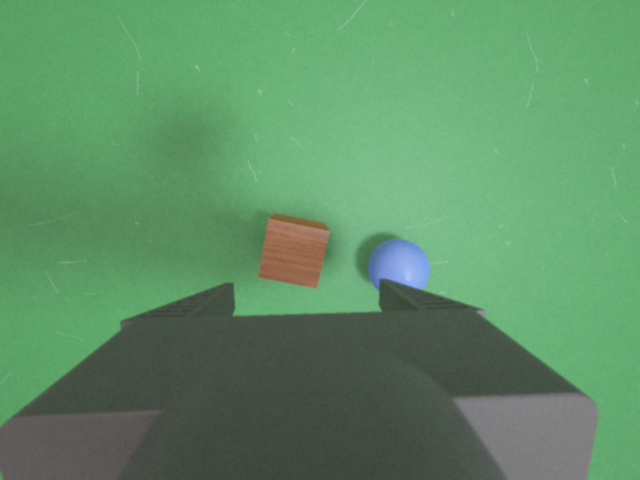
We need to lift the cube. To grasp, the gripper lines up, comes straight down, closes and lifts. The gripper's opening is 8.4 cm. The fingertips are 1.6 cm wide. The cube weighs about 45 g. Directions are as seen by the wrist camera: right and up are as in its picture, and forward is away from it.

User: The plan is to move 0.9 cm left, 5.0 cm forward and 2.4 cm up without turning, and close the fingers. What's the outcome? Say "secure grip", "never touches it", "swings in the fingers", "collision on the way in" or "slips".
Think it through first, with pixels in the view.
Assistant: Open fingertips: [242, 250] and [354, 248]
Their height above the table: 2.4 cm
Way in: clear.
The fingers overlap it by 1.8 cm from their tips.
Width at the pads: 4.6 cm
Once gripped, the pads press on it about 10° from head-on.
Weight: about 45 g
Center of mass: [294, 248], 0.1 cm horizontally from the middle of where it's gripped
The pads can hold that.
Answer: secure grip

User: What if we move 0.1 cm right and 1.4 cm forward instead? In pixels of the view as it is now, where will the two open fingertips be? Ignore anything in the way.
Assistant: [241, 291] and [376, 288]

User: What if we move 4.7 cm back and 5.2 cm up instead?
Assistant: [202, 192] and [400, 190]
